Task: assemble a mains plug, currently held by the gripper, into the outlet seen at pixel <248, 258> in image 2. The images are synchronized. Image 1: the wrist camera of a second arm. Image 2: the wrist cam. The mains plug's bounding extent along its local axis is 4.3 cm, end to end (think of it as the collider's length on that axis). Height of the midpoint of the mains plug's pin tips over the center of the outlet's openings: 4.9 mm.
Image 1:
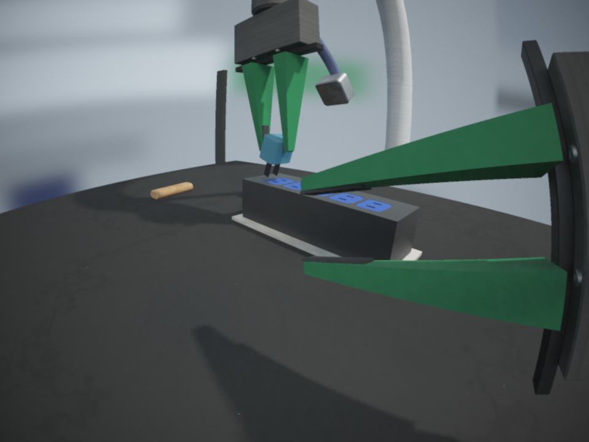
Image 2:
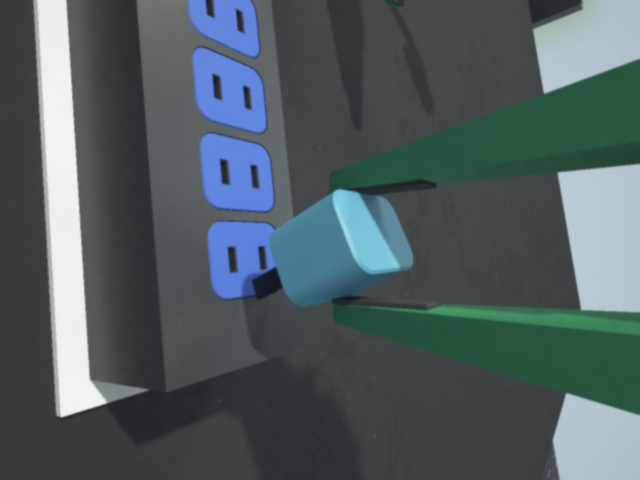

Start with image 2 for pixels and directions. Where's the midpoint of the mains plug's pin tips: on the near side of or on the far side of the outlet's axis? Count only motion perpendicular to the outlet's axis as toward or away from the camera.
Far side
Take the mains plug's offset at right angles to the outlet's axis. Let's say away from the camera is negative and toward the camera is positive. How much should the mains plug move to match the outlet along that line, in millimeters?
+3 mm
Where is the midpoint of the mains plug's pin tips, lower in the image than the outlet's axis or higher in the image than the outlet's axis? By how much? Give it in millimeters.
Lower, 10 mm
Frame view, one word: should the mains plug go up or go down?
up
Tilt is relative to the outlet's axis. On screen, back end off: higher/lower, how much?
Higher, 17°
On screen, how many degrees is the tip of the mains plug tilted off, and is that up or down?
17°, down
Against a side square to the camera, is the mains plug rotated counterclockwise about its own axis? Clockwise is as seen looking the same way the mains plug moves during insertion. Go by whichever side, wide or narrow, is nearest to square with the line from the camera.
No
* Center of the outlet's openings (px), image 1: [279, 180]
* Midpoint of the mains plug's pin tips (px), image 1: [270, 175]
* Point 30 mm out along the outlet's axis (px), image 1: [280, 152]
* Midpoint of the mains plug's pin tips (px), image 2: [270, 288]
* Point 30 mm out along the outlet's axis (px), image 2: [322, 247]
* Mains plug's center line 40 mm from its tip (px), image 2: [369, 234]
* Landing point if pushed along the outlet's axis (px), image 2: [259, 289]
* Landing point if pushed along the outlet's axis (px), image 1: [270, 179]
